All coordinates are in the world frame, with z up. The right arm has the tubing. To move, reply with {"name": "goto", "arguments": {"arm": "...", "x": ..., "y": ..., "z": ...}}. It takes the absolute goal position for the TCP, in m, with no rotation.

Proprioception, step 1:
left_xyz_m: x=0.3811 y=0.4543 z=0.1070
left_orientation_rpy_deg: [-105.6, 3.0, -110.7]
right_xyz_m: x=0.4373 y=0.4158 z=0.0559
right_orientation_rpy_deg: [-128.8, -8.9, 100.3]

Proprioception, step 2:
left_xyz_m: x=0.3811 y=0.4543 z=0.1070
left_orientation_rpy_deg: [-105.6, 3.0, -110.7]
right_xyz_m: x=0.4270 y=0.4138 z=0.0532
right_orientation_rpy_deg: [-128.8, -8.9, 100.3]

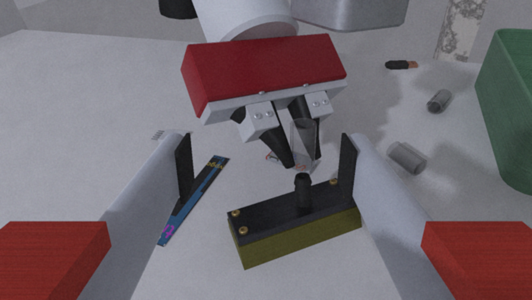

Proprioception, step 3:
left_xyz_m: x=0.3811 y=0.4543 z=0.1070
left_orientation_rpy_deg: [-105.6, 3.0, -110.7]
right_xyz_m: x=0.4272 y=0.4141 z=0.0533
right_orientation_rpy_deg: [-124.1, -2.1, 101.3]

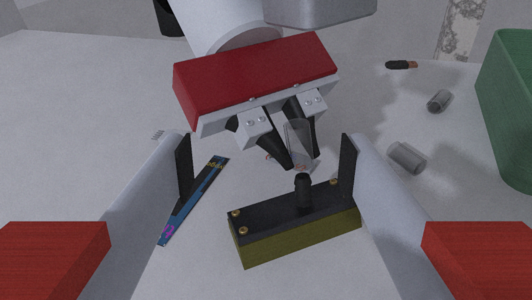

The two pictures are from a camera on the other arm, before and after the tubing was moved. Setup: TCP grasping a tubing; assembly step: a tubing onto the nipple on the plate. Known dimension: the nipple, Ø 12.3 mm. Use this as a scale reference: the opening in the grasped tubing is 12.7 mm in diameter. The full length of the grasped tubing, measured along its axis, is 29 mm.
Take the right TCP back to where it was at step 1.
{"name": "goto", "arguments": {"arm": "right", "x": 0.4373, "y": 0.4158, "z": 0.0559}}

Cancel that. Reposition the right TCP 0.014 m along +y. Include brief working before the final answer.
Now at x=0.4272 y=0.4141 z=0.0533
Move by x=0.0000 y=0.0140 z=0.0000
x: 0.4272 + 0.0000 = 0.4272
y: 0.4141 + 0.0140 = 0.4281
z: 0.0533 + 0.0000 = 0.0533
Answer: {"name": "goto", "arguments": {"arm": "right", "x": 0.4272, "y": 0.4281, "z": 0.0533}}

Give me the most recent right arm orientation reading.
[-124.1, -2.1, 101.3]
